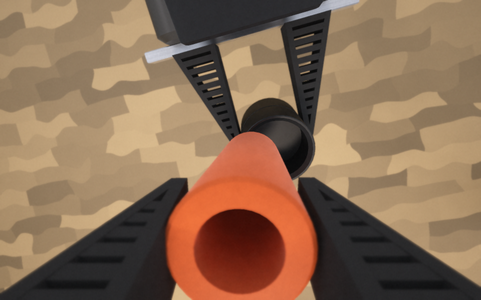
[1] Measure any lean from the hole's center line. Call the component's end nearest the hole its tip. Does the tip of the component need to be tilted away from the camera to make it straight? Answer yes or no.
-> no
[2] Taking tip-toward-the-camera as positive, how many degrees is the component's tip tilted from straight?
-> -14 degrees
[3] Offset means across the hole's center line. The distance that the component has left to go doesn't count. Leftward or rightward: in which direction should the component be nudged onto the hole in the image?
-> Rightward
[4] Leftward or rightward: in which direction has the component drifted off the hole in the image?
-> Leftward
